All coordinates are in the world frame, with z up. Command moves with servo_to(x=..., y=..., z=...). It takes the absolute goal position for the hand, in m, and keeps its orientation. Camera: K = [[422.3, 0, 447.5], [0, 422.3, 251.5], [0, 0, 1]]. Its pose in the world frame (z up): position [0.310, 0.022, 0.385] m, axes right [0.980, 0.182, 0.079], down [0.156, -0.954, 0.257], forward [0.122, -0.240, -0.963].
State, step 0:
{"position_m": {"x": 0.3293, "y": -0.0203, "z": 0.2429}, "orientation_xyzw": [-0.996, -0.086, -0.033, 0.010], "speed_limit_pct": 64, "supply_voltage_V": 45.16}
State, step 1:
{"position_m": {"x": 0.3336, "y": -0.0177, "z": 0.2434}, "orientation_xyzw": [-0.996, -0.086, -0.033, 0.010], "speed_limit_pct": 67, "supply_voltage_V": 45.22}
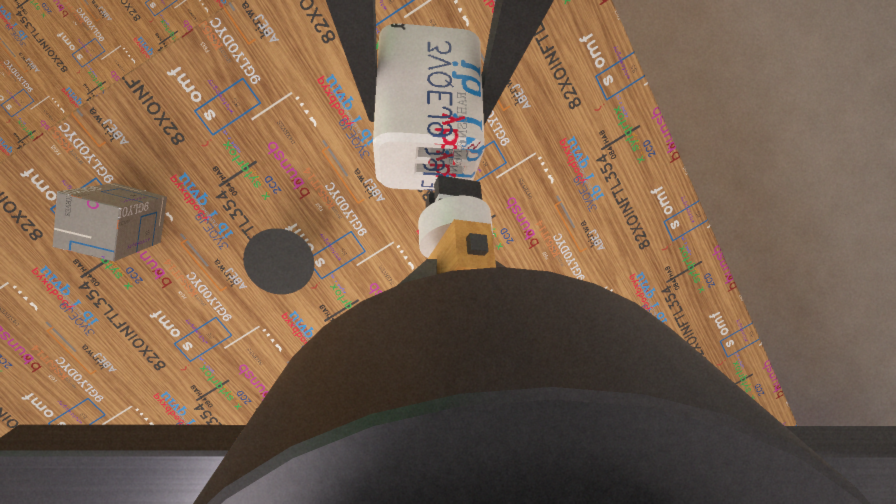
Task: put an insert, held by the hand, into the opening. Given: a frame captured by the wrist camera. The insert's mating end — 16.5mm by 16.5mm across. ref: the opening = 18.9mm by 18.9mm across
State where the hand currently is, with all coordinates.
{"x": 0.3336, "y": -0.0177, "z": 0.2434}
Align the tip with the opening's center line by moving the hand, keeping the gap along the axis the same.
servo_to(x=0.3295, y=-0.0175, z=0.2445)
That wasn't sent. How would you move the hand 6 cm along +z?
servo_to(x=0.3336, y=-0.0177, z=0.3034)
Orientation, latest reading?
[-0.996, -0.086, -0.033, 0.010]
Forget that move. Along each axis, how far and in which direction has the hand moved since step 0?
{"x": 0.0043, "y": 0.0026, "z": 0.0005}
